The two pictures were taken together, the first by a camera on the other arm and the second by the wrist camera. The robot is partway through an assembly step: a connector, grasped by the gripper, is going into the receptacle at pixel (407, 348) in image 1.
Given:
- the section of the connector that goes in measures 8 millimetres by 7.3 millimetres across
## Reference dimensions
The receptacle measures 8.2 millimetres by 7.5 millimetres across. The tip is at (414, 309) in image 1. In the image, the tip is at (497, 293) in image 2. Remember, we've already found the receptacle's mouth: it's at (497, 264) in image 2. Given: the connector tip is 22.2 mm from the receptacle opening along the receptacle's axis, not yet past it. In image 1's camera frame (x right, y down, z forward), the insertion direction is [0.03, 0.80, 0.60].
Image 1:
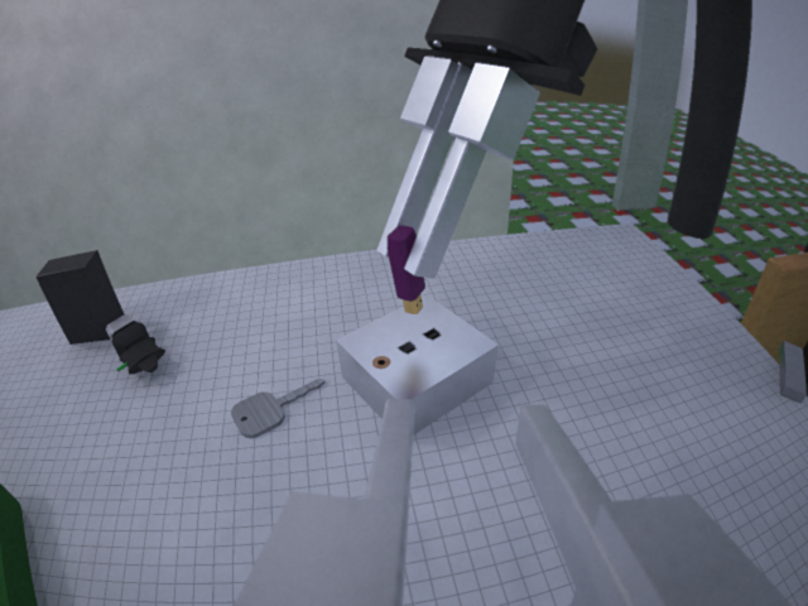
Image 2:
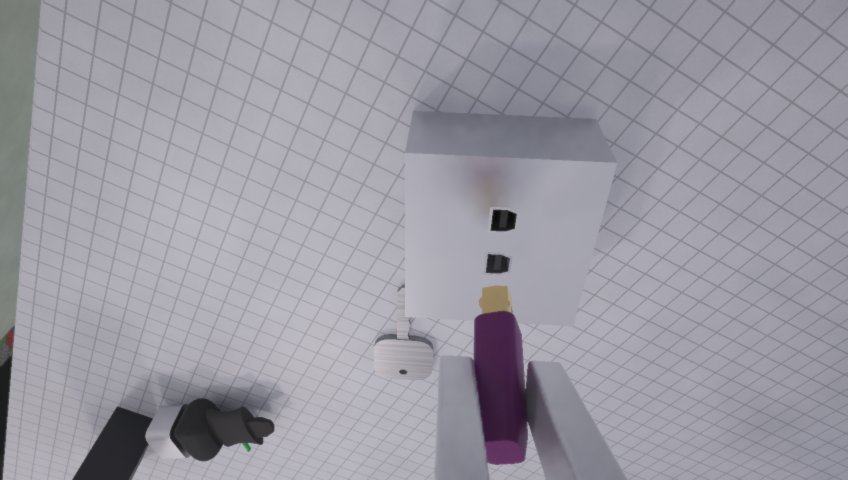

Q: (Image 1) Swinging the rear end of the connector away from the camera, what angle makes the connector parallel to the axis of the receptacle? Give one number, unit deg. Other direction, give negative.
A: +4

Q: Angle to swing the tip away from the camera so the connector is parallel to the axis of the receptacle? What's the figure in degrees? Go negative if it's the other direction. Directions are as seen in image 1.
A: -4

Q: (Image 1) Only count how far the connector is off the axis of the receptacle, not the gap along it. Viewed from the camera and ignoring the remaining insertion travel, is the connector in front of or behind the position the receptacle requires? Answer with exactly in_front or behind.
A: behind

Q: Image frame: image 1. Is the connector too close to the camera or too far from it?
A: Too far

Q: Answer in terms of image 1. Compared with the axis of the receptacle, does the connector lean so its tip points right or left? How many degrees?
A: 7° right

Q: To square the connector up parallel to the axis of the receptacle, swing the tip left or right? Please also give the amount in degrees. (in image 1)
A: 7° left

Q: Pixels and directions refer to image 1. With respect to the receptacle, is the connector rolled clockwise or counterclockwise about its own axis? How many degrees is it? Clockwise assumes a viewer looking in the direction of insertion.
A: 20° counterclockwise

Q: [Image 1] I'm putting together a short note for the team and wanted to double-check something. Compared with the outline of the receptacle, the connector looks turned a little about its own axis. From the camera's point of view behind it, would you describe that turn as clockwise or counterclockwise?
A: Counterclockwise
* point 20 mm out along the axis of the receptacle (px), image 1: (406, 319)
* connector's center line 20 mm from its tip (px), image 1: (409, 279)
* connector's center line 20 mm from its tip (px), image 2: (498, 351)
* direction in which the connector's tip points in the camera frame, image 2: [0.08, -0.70, 0.71]
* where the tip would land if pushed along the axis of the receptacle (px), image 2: (494, 247)
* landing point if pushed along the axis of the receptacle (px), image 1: (415, 340)
